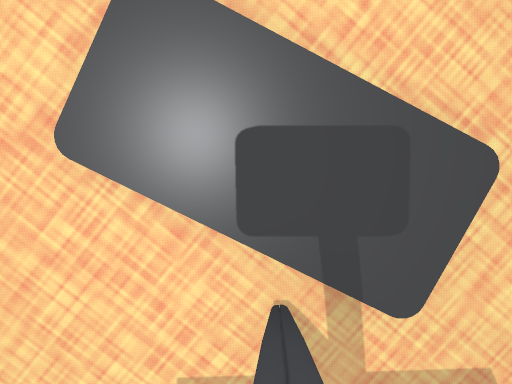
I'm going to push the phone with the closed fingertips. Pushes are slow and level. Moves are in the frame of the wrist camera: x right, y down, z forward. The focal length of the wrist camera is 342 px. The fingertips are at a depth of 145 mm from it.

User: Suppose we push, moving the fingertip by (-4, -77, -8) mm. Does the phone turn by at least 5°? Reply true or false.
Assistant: false

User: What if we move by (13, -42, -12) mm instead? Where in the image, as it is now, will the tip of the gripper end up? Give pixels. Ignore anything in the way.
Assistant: (314, 209)
